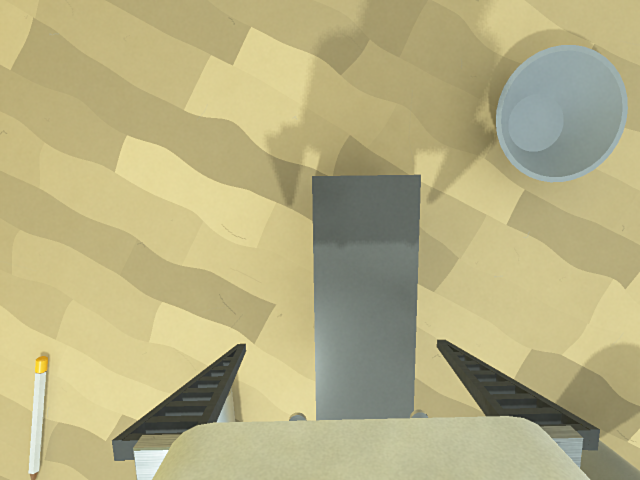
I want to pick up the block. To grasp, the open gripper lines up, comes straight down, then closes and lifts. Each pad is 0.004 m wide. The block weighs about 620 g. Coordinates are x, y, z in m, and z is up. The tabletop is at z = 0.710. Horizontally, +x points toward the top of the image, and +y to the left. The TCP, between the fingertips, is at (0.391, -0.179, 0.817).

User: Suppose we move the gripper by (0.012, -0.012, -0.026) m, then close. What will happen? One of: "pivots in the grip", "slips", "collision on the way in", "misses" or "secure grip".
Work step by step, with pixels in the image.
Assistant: Open fingertips: (276, 305) and (443, 302)
Their height above the table: 0.081 m
Way in: clear.
The fingers overlap it by 0.004 m from their tips.
Width at the pads: 0.056 m
Once gripped, the pads press on it head-on.
Weight: about 620 g
Center of mass: (356, 283), 0.001 m horizontally from the middle of where it's gripped
The pads can hold that.
Answer: secure grip

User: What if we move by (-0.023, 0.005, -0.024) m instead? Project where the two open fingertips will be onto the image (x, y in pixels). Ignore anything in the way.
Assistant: (246, 366) and (410, 362)

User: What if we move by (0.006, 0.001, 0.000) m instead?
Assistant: (244, 336) and (435, 332)

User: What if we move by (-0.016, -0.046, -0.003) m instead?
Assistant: (339, 372) and (523, 368)

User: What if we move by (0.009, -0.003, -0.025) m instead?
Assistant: (260, 311) and (427, 307)

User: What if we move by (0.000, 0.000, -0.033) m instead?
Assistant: (257, 321) and (417, 318)

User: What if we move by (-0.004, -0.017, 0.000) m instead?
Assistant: (281, 354) and (471, 350)

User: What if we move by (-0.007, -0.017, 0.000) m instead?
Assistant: (281, 361) and (471, 357)

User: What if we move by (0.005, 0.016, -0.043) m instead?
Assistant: (234, 307) and (386, 304)
